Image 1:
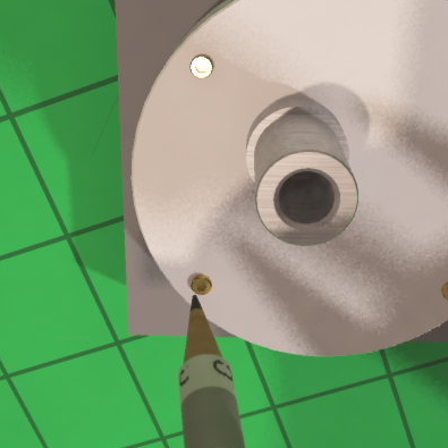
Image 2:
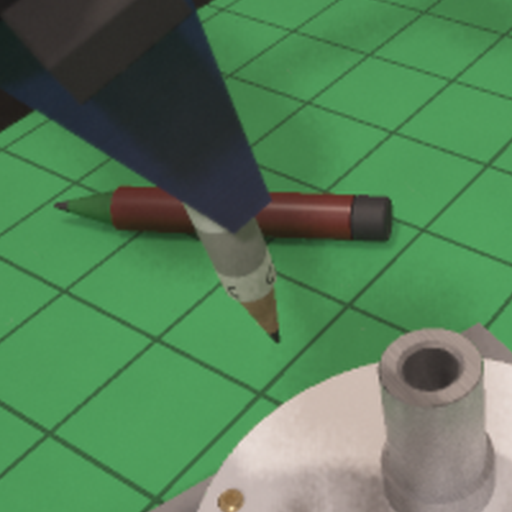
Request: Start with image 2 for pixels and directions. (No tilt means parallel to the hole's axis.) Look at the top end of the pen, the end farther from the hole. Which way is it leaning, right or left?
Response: Left
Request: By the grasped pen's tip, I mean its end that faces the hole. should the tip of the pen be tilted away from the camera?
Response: no
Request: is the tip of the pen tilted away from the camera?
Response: yes
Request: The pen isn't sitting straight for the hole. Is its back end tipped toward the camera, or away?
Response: Toward
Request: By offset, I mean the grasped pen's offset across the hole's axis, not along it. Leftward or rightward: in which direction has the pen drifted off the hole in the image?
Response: Leftward
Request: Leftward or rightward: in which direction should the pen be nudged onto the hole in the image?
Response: Rightward
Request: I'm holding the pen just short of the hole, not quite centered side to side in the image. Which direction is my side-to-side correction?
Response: Rightward.
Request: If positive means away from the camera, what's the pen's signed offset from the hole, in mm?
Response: +11.5 mm
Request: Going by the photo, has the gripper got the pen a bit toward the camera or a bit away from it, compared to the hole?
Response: A bit away from the camera, 11.5 mm.
